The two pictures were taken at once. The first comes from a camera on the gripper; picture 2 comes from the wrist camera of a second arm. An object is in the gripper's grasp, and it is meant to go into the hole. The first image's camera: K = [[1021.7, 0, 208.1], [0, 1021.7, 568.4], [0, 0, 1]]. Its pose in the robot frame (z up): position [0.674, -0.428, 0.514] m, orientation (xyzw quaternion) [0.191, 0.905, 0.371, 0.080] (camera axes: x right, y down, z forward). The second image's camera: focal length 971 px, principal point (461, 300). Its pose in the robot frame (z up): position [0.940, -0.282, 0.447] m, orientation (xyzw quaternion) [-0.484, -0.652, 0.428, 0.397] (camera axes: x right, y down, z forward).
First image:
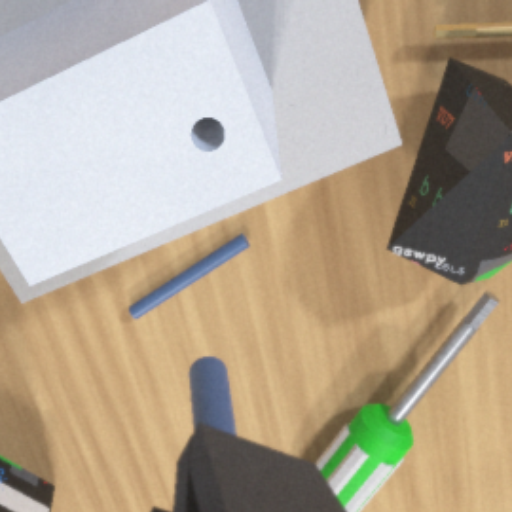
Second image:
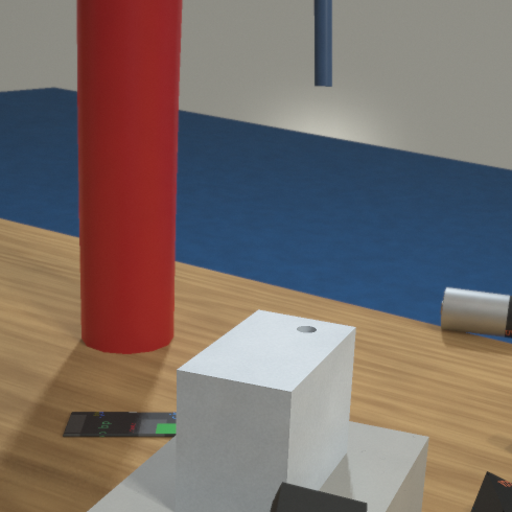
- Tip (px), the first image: (208, 373)
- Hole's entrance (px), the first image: (208, 134)
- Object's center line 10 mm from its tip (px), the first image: (213, 415)
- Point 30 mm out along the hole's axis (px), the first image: (207, 221)
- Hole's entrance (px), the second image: (306, 329)
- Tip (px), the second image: (323, 86)
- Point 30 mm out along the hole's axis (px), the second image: (312, 224)
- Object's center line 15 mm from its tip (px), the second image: (323, 25)
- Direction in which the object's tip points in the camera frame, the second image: [-0.03, 0.98, 0.20]
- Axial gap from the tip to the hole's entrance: 66.4 mm
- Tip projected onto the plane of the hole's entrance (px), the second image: (309, 329)
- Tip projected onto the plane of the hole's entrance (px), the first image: (210, 139)
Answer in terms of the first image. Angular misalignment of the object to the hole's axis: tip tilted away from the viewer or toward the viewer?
Away
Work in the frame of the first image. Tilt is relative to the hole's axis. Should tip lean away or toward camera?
toward
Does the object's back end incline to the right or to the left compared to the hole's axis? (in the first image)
Right
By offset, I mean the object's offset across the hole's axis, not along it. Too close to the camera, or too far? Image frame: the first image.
Too far.
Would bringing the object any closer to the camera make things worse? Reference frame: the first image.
No
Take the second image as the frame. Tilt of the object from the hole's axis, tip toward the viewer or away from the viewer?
Toward
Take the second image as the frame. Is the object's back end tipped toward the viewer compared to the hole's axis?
No
